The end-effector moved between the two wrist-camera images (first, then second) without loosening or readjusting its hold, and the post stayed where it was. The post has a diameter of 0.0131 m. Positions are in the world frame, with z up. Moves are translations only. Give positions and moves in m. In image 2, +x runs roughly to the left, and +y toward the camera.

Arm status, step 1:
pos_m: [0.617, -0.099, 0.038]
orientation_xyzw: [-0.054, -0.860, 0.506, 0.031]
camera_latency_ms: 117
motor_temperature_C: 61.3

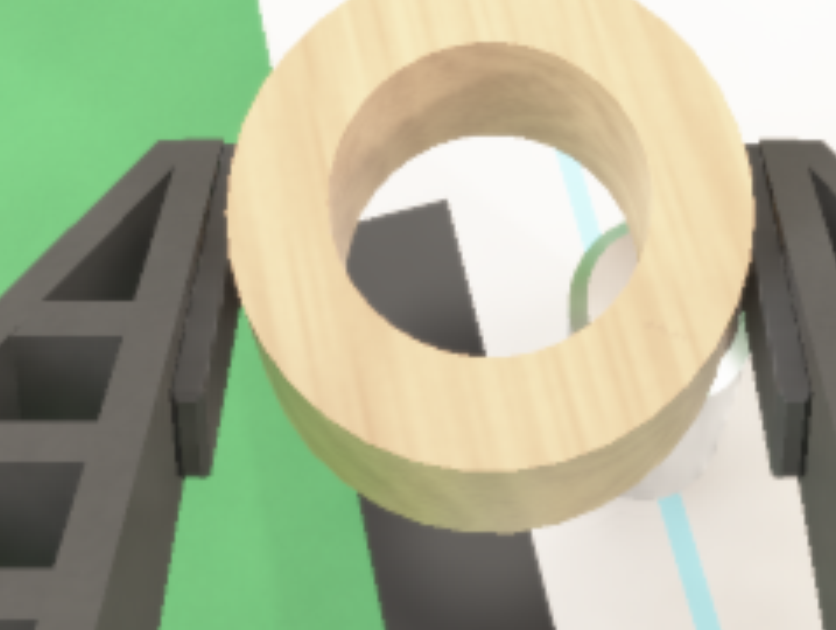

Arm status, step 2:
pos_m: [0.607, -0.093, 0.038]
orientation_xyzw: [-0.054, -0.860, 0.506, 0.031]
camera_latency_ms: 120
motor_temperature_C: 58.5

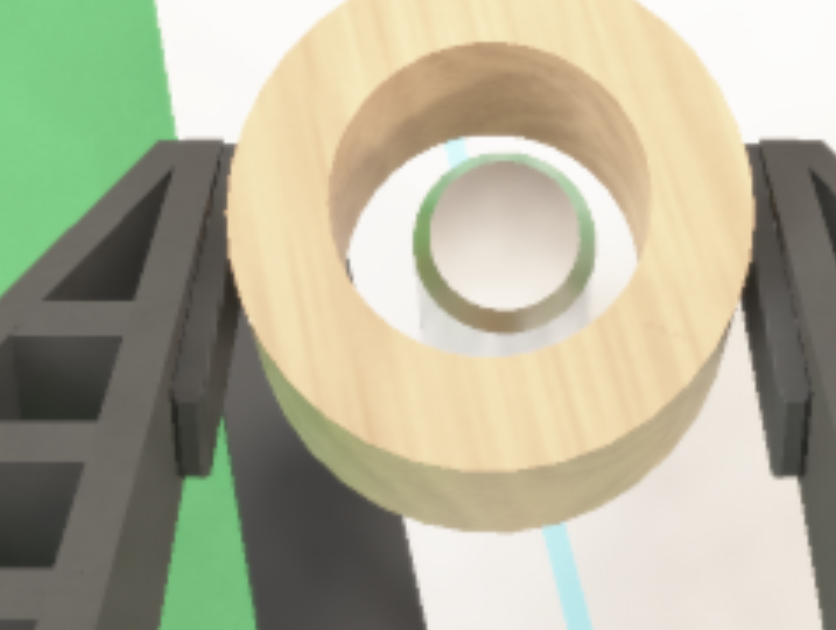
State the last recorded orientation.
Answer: [-0.054, -0.860, 0.506, 0.031]
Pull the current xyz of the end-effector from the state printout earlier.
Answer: [0.607, -0.093, 0.038]
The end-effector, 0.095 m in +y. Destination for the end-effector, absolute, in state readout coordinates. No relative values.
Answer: [0.607, 0.002, 0.038]
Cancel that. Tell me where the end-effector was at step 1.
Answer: [0.617, -0.099, 0.038]
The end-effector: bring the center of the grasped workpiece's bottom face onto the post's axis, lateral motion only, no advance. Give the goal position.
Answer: [0.606, -0.096, 0.038]
